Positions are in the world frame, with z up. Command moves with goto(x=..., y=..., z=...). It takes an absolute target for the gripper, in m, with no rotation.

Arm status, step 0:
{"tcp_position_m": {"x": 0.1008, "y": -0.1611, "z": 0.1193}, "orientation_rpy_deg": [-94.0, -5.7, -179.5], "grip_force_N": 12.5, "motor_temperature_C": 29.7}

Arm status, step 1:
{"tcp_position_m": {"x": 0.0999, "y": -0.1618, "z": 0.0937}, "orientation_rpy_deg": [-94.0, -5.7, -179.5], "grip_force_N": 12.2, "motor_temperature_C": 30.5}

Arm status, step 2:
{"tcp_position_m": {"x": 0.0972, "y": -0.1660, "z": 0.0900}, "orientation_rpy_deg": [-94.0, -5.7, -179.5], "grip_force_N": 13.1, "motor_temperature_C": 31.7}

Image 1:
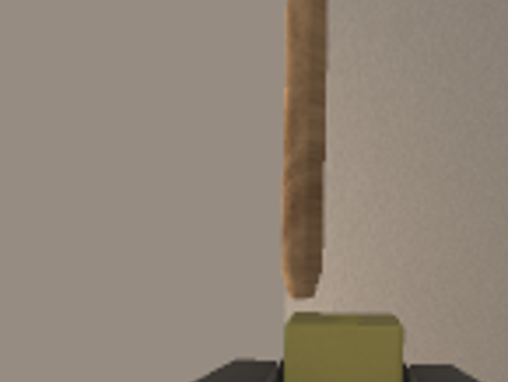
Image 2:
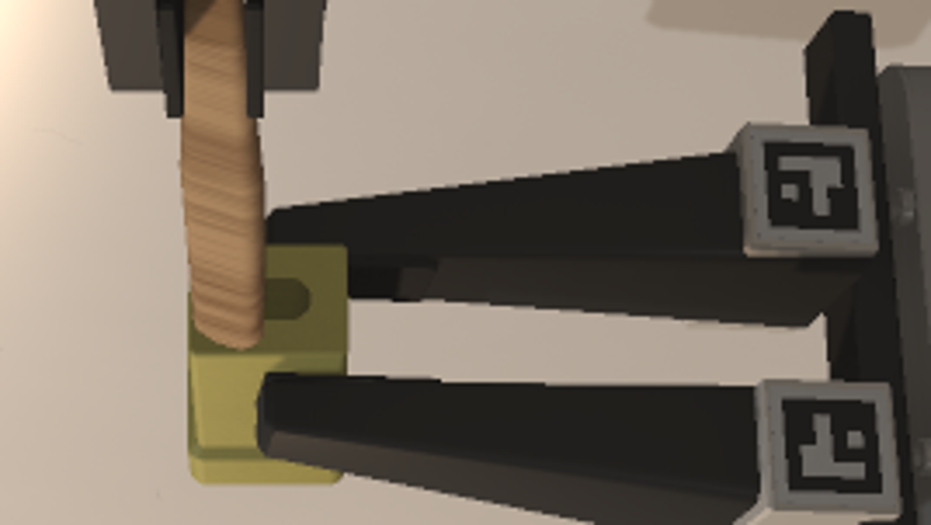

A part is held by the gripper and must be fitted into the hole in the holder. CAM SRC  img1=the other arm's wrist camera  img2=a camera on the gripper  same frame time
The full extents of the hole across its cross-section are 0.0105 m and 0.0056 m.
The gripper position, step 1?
{"x": 0.0999, "y": -0.1618, "z": 0.0937}
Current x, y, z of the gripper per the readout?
{"x": 0.0972, "y": -0.1660, "z": 0.0900}
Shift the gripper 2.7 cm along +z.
goto(x=0.0972, y=-0.1660, z=0.1170)
